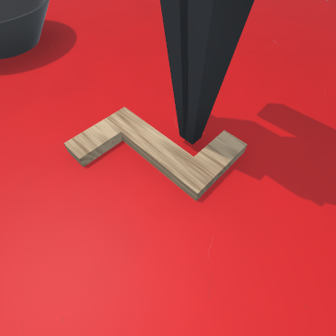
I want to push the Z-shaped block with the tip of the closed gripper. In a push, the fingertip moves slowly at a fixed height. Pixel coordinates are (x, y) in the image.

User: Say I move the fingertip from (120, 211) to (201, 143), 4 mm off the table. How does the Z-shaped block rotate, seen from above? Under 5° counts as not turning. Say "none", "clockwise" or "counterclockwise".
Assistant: counterclockwise
